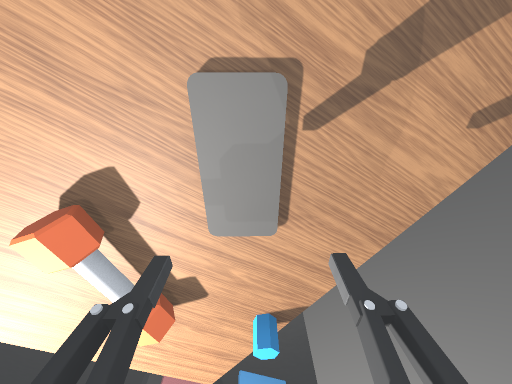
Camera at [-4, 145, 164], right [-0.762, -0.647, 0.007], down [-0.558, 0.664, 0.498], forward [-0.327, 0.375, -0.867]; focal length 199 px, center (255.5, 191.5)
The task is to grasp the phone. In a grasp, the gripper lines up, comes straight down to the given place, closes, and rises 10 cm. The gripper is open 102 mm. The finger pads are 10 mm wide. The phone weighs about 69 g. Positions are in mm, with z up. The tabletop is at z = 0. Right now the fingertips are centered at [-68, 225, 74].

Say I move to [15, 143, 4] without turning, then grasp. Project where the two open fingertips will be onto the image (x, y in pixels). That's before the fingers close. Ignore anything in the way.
[157, 53] and [311, 51]

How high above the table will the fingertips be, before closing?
4 mm

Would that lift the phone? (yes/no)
no

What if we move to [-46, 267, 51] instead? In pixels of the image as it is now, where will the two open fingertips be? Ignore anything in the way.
[131, 253] and [260, 252]

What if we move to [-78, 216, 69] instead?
[194, 254] and [346, 252]
